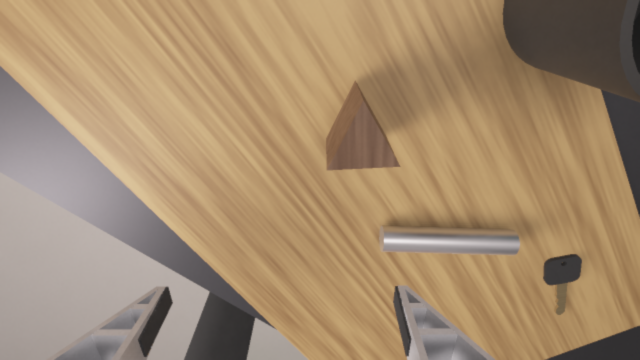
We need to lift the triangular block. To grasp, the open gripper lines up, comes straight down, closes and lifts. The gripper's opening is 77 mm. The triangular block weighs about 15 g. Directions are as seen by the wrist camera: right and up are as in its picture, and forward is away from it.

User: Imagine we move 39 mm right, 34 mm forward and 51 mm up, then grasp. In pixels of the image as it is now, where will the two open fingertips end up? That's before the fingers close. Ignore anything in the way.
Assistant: (291, 155) and (466, 154)

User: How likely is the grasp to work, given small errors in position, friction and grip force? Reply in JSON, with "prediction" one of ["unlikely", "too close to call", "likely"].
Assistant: {"prediction": "unlikely"}

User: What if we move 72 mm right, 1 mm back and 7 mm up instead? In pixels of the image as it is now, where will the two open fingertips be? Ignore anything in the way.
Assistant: (379, 274) and (605, 274)

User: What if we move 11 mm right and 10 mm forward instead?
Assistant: (212, 286) and (419, 285)

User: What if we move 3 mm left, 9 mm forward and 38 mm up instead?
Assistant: (172, 183) and (380, 182)

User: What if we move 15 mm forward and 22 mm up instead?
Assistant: (186, 225) and (386, 224)

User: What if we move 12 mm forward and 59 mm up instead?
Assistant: (184, 128) and (387, 127)

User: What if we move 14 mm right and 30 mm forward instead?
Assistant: (232, 271) and (411, 271)
